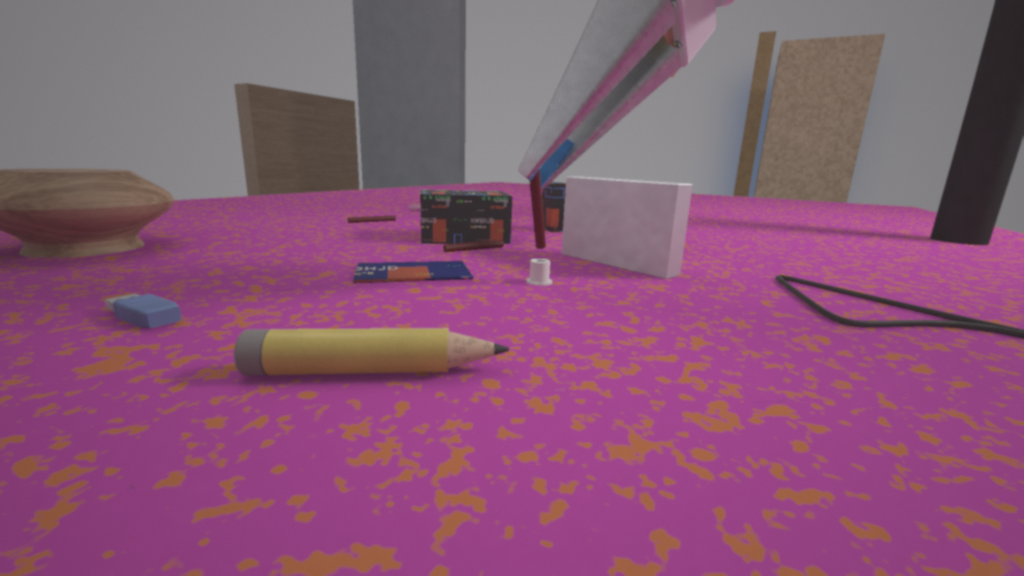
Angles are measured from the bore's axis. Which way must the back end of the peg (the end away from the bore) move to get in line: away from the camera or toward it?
Away from the camera

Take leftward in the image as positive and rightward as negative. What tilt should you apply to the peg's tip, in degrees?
7°

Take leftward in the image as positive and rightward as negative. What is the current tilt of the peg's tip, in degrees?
-7°
